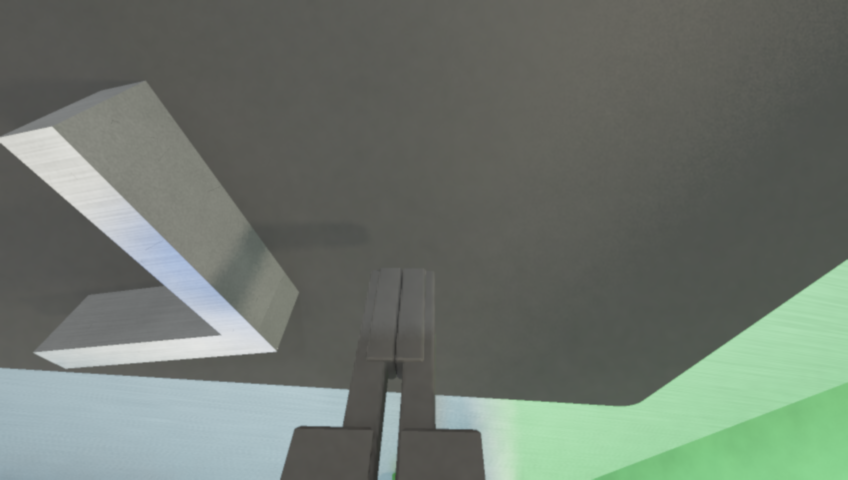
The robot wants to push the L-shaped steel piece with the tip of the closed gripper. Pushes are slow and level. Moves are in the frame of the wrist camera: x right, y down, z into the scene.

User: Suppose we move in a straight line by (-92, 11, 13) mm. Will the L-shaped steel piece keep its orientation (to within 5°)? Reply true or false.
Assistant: true

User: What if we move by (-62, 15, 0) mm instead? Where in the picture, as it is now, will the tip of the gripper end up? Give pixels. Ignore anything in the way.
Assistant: (241, 318)

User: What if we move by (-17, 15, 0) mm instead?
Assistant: (358, 318)

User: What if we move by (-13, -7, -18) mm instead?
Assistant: (360, 265)

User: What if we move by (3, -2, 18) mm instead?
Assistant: (411, 269)

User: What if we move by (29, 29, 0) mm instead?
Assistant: (479, 354)

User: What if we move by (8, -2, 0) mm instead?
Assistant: (423, 273)
